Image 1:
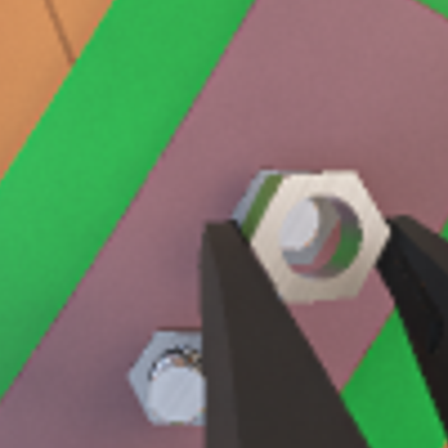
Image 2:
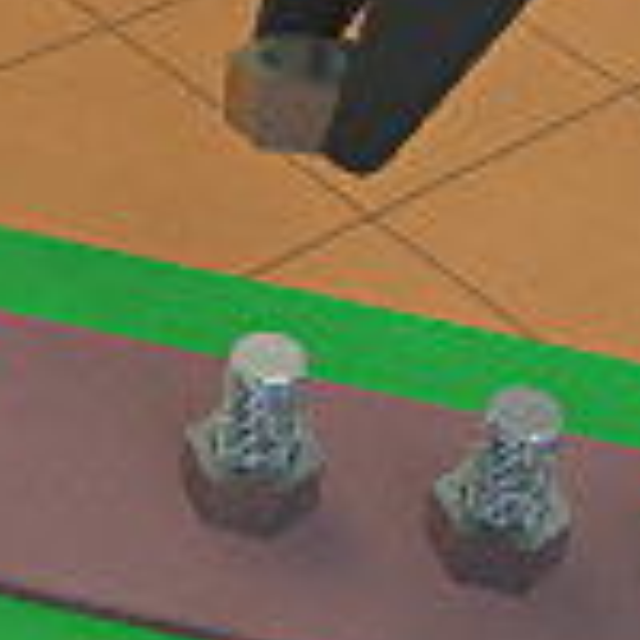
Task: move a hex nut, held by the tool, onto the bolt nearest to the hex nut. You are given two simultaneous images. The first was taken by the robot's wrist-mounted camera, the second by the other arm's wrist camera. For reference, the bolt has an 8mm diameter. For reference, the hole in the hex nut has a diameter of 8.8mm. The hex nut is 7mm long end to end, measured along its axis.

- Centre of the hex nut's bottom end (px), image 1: [301, 232]
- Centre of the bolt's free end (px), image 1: [289, 221]
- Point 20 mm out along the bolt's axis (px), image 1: [297, 229]
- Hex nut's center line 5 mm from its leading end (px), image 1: [315, 235]
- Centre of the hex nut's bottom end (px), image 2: [303, 129]
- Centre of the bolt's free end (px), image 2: [269, 356]
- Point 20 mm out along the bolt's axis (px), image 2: [294, 196]
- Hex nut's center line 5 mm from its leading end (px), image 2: [306, 78]
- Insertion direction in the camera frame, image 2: [-0.12, 0.78, 0.62]
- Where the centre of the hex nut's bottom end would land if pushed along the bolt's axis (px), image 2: [268, 355]
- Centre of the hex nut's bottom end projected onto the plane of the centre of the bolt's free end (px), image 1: [290, 220]
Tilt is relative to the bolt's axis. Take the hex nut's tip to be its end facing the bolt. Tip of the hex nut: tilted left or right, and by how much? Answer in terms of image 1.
Left by 14°
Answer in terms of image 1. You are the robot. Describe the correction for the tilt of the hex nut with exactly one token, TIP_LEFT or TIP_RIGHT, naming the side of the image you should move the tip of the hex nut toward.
TIP_RIGHT
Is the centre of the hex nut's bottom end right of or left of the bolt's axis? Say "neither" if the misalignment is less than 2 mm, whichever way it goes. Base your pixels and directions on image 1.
neither
